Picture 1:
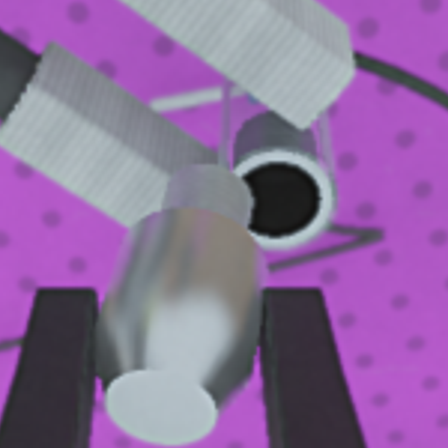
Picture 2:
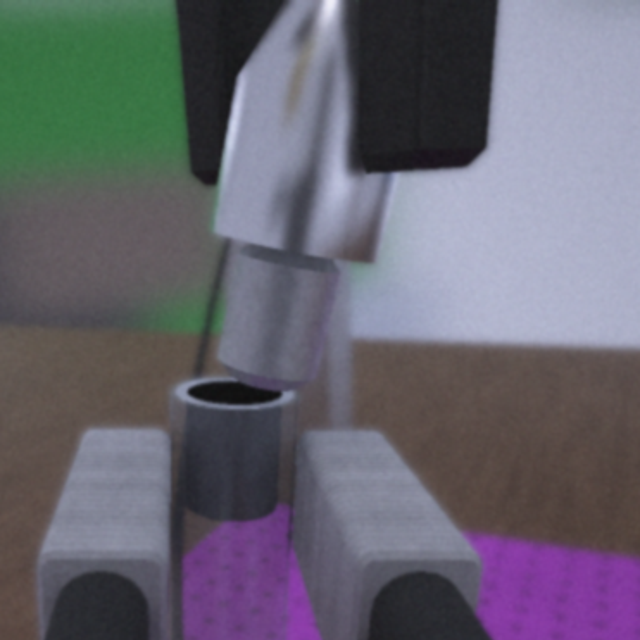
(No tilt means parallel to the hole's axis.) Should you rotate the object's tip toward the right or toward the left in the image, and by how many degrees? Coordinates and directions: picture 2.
Toward the right, 9°

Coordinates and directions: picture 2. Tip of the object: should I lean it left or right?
Right.

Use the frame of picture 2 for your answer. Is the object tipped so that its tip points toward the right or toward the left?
Its tip points toward the left.

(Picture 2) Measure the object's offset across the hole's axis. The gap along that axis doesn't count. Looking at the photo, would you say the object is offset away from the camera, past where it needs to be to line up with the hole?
No

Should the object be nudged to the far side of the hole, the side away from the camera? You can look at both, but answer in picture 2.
Yes

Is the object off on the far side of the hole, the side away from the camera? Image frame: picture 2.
No

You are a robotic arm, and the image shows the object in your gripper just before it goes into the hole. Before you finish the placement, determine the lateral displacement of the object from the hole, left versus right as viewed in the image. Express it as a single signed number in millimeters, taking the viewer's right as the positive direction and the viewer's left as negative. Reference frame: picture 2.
+3.2 mm

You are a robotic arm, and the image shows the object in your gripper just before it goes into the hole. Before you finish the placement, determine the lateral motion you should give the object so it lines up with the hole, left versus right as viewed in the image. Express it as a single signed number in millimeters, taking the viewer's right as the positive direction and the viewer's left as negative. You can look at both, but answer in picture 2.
-3.2 mm
